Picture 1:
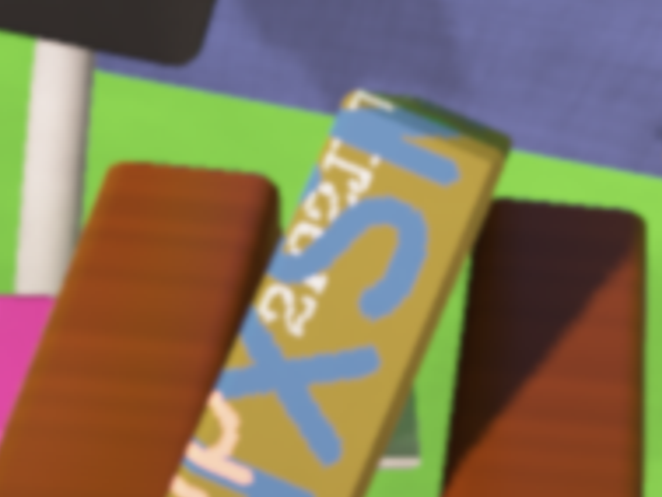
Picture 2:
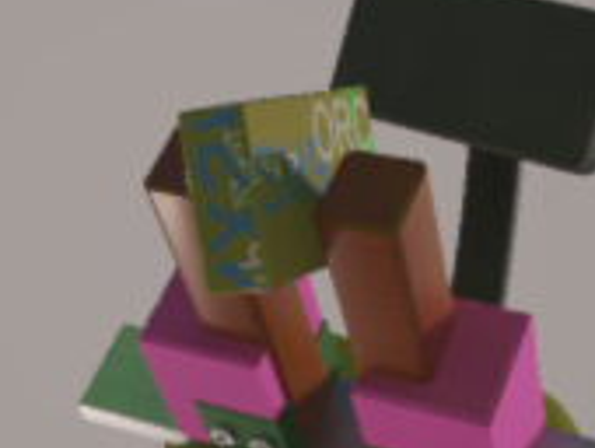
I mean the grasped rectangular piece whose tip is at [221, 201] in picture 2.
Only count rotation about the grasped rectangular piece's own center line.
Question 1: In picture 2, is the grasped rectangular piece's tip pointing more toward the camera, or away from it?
Toward

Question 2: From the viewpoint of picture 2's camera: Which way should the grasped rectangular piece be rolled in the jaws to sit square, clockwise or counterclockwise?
Clockwise

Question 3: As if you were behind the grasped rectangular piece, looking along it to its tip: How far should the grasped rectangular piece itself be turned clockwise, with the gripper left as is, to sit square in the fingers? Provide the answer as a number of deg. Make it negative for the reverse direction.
-17

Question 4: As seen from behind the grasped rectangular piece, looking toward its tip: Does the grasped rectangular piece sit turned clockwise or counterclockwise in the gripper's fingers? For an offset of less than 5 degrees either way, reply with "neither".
Clockwise
